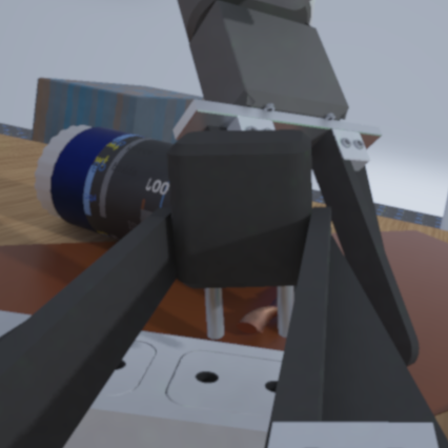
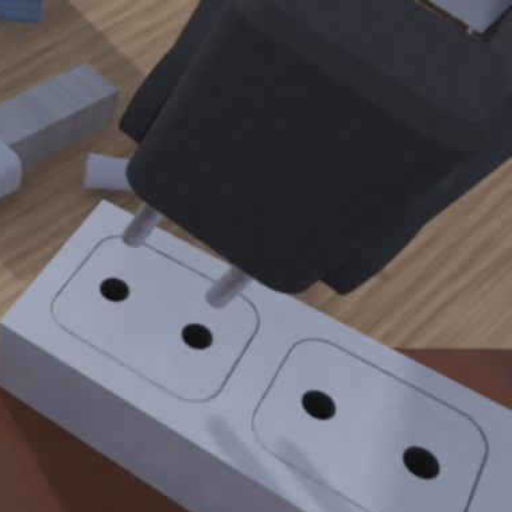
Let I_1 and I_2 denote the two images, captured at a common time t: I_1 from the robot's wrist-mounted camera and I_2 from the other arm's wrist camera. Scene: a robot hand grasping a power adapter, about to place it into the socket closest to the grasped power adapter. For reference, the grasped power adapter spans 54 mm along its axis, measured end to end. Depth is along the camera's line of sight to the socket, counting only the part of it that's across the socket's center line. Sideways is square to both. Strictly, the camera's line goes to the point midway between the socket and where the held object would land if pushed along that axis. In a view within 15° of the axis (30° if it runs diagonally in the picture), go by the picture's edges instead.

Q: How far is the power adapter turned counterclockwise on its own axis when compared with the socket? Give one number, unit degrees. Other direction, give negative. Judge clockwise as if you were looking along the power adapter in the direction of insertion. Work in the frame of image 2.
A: 0
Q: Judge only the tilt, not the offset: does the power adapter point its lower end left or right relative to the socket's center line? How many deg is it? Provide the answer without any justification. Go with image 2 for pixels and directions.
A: left, 12°
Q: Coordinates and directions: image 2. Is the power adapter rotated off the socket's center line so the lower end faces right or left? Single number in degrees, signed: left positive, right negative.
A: 12
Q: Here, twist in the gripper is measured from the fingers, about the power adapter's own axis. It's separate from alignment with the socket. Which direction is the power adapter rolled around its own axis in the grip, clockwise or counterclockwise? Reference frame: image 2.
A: counterclockwise
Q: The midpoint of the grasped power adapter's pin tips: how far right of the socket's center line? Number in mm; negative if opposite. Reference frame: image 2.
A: -0.5
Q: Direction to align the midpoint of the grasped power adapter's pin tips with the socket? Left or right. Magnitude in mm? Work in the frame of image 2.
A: right, 0.5 mm
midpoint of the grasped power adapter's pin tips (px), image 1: [251, 334]
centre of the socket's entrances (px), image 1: [241, 381]
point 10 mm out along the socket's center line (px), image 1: [247, 347]
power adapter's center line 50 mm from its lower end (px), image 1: [242, 153]
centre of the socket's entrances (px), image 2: [154, 312]
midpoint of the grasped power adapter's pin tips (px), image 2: [171, 270]
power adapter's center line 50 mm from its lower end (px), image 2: [359, 55]
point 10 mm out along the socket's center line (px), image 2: [168, 284]
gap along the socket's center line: 14.0 mm
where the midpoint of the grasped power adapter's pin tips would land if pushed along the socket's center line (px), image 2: [153, 310]
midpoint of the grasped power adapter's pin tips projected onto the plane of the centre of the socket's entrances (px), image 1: [243, 382]
